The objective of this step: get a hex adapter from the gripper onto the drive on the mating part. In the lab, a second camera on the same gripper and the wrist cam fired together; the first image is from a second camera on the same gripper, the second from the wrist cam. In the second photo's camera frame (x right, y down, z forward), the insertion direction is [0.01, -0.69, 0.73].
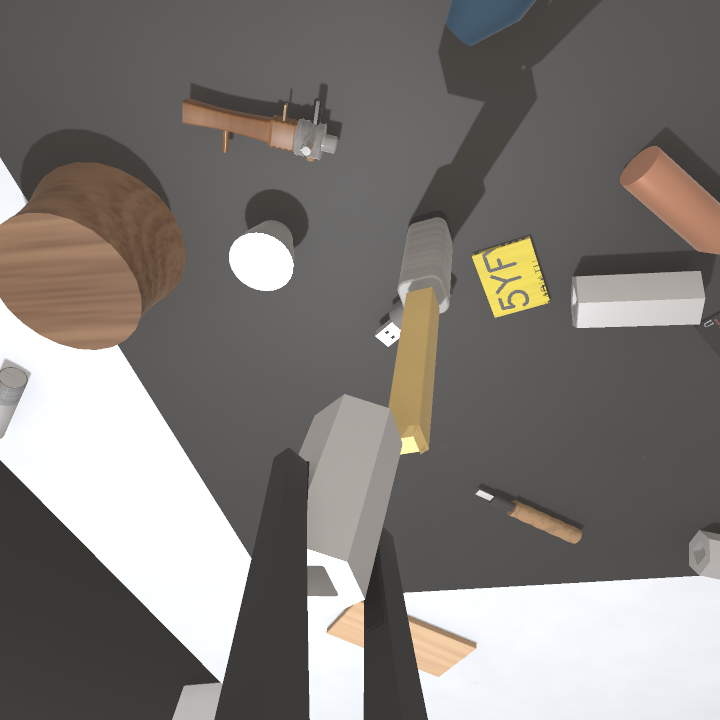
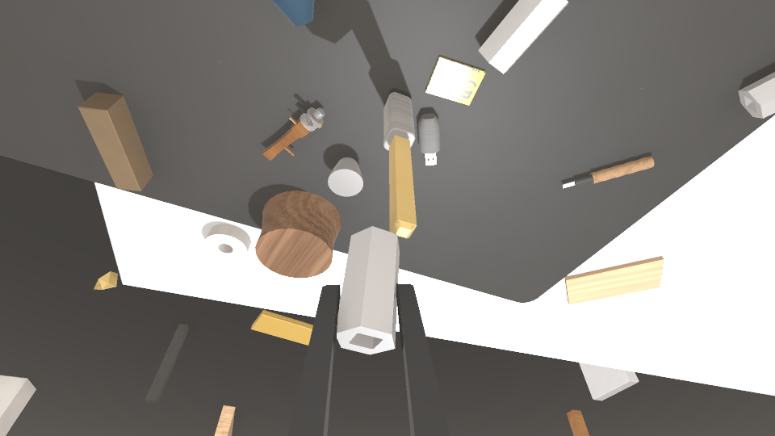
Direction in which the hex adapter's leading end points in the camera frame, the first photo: [0.21, -0.59, 0.78]
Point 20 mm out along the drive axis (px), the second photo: [404, 268]
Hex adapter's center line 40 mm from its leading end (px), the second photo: [367, 326]
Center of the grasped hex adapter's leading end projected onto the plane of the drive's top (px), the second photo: [375, 241]
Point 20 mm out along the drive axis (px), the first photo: [399, 505]
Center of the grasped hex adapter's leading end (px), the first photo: [358, 428]
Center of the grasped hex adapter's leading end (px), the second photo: [375, 242]
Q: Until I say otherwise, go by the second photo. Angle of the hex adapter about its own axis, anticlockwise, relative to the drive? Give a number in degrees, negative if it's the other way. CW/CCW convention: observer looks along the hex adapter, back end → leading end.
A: -2.5
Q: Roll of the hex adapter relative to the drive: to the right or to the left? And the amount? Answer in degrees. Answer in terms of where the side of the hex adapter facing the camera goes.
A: Right, 2.5°
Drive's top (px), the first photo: [406, 445]
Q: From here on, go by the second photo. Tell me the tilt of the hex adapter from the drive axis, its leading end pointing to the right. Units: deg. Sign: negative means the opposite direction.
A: 3.5
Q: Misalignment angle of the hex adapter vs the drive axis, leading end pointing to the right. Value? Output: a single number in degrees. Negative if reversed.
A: 3.5
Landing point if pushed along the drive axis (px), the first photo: [359, 426]
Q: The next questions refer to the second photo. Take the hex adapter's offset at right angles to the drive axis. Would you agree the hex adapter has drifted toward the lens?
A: No
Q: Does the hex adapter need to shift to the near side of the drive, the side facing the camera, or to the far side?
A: near
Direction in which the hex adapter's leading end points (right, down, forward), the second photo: [0.07, -0.73, 0.68]
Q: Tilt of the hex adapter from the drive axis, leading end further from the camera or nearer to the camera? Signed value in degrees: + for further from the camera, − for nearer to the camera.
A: -3.1
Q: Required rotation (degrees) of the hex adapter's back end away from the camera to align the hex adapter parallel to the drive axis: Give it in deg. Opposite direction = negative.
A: -3.1
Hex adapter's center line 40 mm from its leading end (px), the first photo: [316, 557]
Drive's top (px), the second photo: [403, 232]
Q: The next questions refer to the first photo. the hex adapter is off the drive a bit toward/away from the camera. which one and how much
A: toward, 4.2 mm
